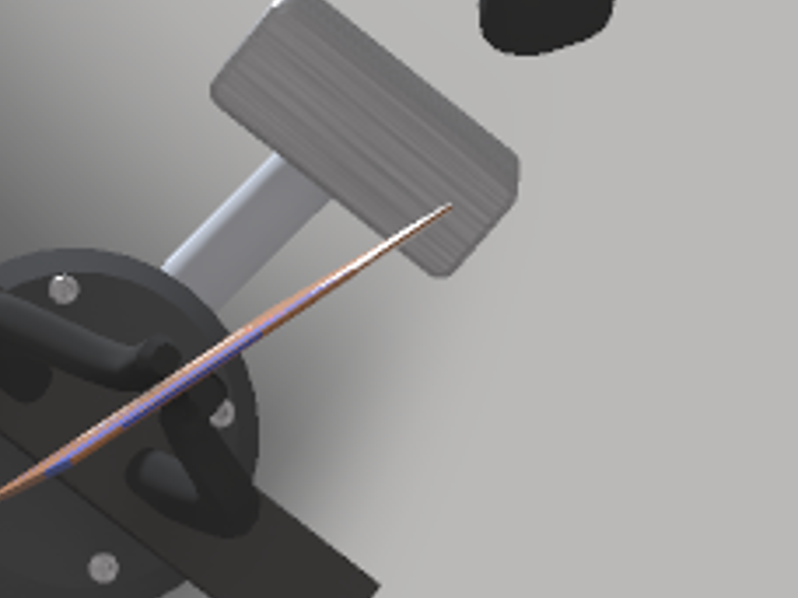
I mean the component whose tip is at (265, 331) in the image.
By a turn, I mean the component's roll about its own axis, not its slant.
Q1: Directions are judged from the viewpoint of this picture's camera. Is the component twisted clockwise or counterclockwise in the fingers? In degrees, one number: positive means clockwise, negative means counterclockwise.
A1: 19
